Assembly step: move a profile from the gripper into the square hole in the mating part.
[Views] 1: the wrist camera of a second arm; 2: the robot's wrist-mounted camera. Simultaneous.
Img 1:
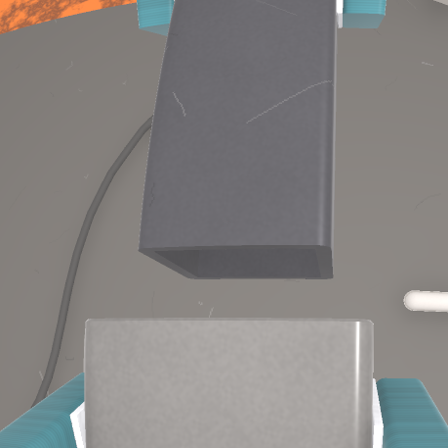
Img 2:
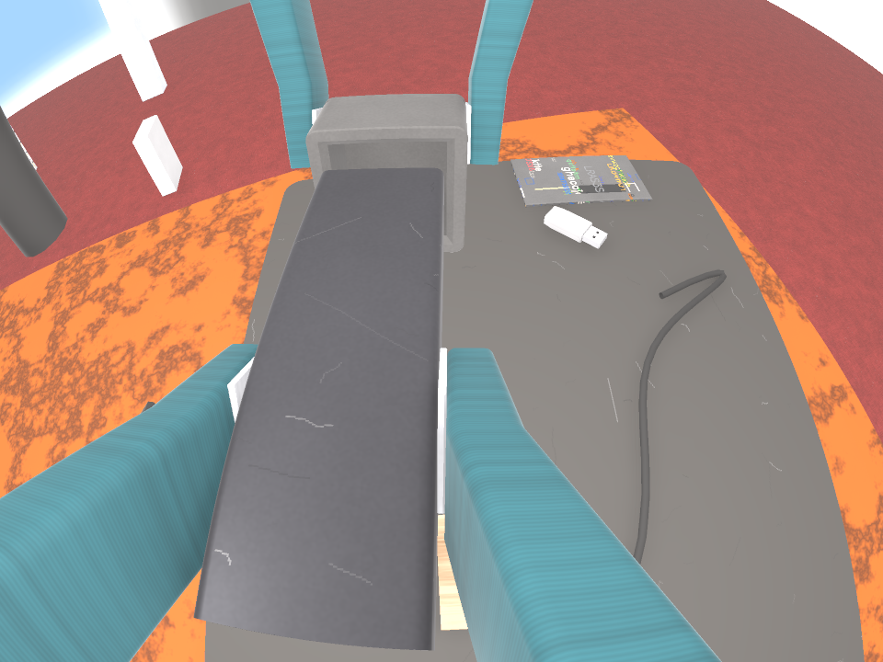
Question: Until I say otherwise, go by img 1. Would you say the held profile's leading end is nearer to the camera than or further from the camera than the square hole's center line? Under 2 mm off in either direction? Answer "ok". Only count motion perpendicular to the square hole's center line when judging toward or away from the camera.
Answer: ok

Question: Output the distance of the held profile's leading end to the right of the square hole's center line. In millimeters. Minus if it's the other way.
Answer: 0.0

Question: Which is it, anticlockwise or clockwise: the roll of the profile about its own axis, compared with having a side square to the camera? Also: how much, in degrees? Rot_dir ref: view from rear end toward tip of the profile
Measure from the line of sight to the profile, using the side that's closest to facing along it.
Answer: clockwise, 11°

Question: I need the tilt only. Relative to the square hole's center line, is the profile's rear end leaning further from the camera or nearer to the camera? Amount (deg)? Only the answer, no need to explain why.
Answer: 0°
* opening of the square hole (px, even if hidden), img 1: (245, 327)
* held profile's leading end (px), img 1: (246, 265)
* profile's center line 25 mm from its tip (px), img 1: (253, 135)
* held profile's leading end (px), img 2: (385, 218)
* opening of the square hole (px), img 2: (389, 195)
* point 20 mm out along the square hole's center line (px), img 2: (381, 241)
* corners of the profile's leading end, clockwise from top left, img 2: (319, 170), (444, 168), (443, 262), (337, 262)
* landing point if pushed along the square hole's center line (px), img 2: (389, 195)
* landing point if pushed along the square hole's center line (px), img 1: (244, 327)

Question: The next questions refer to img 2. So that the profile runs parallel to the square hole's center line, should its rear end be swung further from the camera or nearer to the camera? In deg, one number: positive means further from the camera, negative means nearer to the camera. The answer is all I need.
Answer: 0

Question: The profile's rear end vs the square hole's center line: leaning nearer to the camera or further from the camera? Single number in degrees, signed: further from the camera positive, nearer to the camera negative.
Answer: 0
